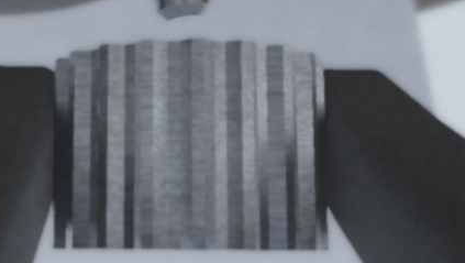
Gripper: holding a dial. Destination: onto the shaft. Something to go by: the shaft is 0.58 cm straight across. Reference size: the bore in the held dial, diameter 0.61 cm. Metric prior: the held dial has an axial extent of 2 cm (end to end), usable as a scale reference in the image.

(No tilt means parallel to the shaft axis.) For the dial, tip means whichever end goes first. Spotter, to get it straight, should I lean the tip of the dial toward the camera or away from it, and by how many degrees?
Toward the camera, 3°

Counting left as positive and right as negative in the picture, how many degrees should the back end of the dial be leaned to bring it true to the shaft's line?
-9°

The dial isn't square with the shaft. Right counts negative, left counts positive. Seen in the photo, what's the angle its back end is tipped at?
9°

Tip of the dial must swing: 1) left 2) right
1

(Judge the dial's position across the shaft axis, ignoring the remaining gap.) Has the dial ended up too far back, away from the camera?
Yes

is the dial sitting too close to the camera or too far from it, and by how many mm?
too far from the camera, 3.2 mm

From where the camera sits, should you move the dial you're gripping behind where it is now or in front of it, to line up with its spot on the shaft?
In front
